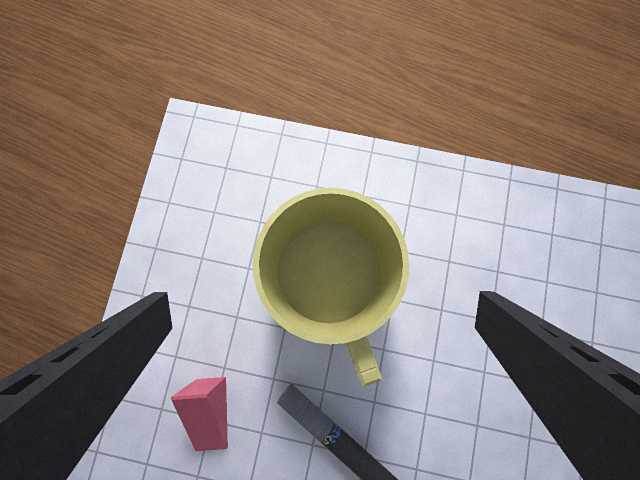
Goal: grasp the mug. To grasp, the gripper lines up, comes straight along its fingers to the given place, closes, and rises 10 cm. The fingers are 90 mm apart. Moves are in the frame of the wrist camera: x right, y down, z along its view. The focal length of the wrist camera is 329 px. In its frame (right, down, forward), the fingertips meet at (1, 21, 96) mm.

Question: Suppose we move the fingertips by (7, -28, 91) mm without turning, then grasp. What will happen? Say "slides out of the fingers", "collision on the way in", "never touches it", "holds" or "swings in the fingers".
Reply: holds

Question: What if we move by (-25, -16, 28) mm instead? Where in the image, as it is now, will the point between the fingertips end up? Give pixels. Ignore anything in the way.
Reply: (257, 251)

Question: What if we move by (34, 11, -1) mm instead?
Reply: (439, 350)

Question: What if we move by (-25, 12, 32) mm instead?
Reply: (258, 322)

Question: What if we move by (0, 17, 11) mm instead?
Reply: (322, 354)
